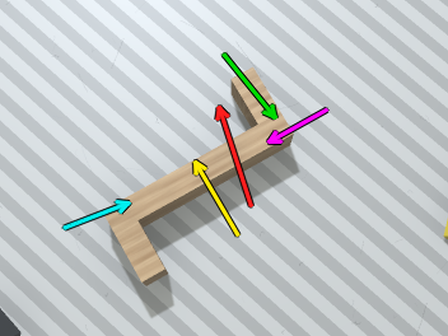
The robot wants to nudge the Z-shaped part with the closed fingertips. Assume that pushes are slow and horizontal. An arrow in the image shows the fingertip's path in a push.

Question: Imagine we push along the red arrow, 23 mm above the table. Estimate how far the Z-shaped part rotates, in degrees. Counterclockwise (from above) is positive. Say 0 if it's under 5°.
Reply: 29
